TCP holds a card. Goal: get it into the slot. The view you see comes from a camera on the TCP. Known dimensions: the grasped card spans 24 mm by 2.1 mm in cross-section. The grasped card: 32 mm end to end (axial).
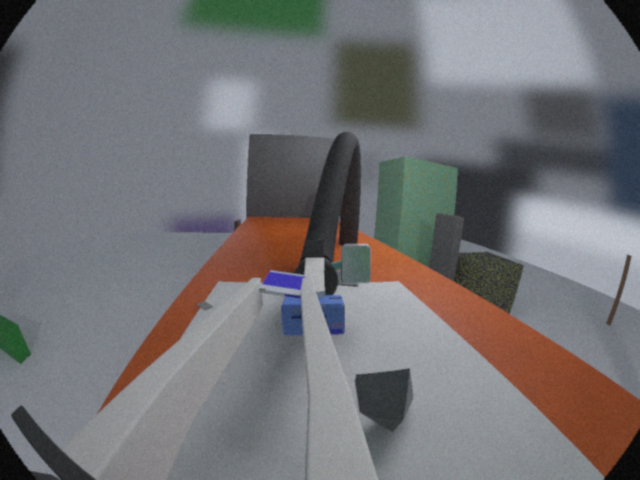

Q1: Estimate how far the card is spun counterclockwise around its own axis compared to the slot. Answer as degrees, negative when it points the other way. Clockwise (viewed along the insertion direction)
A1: -9
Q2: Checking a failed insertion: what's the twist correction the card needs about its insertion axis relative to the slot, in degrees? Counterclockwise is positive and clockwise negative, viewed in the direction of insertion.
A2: 9°
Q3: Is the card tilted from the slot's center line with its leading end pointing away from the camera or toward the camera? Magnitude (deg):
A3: toward, 7°
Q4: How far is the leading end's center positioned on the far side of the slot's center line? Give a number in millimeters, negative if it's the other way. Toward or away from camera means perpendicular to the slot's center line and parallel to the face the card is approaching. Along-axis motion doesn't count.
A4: -26.8
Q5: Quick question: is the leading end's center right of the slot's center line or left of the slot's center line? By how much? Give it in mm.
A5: left, 20.6 mm
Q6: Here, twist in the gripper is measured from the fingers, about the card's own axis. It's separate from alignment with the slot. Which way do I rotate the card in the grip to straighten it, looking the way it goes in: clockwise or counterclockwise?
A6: counterclockwise
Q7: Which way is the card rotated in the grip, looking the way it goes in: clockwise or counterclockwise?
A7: clockwise
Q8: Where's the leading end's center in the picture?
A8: (288, 274)
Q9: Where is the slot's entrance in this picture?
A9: (308, 317)
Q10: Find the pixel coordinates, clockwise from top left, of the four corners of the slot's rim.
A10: (291, 315), (326, 314), (326, 318), (291, 319)
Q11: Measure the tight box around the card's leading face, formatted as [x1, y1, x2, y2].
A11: [270, 270, 305, 278]
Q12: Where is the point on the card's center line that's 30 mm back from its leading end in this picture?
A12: (281, 292)
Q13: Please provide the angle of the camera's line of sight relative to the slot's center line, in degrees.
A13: 24°
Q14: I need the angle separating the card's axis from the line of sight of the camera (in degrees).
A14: 21°
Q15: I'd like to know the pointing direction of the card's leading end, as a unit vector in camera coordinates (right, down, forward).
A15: [0.00, -0.19, 0.98]
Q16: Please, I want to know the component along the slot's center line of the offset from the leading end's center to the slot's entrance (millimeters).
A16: 0.3 mm
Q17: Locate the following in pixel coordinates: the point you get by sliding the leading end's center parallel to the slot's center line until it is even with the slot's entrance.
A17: (288, 274)
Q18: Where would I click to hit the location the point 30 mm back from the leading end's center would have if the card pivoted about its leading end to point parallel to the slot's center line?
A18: (281, 286)
